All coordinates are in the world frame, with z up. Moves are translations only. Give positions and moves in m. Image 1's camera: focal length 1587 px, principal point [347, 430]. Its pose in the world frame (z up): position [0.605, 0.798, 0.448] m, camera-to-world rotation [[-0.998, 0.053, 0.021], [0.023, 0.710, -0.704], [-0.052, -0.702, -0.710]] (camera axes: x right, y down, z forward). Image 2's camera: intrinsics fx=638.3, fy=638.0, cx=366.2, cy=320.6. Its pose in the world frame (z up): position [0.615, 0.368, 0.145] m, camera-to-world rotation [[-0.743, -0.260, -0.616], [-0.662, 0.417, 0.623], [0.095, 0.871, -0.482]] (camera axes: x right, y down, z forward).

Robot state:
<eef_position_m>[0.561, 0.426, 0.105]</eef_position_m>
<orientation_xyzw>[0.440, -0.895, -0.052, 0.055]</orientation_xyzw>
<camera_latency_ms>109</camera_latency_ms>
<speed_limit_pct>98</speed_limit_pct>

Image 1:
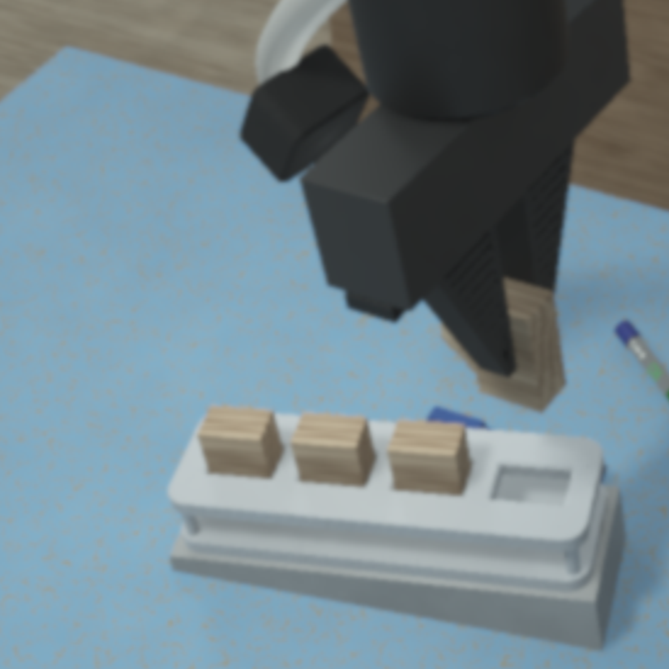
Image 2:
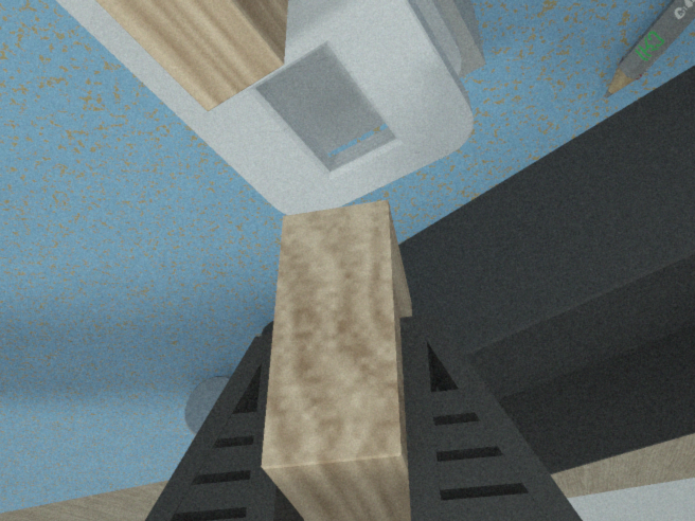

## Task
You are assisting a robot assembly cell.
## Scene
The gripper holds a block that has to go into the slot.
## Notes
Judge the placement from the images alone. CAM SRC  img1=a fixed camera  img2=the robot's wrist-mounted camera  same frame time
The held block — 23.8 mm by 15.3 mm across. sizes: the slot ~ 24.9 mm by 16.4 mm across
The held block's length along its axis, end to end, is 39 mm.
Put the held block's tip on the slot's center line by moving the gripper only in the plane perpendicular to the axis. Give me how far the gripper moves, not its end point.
[0.001, 0.005, 0.000]

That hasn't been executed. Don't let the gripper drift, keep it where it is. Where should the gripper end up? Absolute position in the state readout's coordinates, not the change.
[0.561, 0.426, 0.105]
